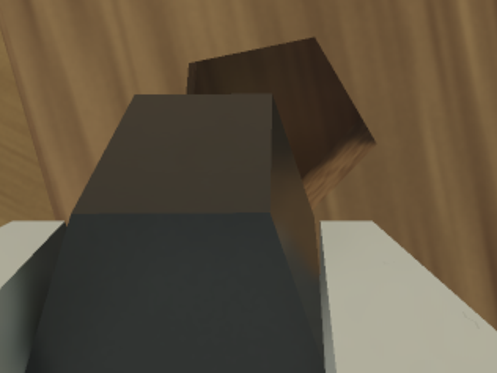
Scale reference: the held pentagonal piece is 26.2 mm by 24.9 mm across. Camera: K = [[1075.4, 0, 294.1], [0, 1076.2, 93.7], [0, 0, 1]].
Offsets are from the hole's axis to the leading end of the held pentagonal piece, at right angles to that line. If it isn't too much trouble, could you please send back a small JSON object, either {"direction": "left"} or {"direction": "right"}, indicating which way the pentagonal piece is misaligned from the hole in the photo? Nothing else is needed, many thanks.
{"direction": "left"}

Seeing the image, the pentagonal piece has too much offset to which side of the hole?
The left

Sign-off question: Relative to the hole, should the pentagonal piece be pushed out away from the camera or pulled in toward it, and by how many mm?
In toward the camera, 2.7 mm

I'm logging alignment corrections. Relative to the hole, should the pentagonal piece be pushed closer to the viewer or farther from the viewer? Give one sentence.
It should be pushed closer to the viewer.

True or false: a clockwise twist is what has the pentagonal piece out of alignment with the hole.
True
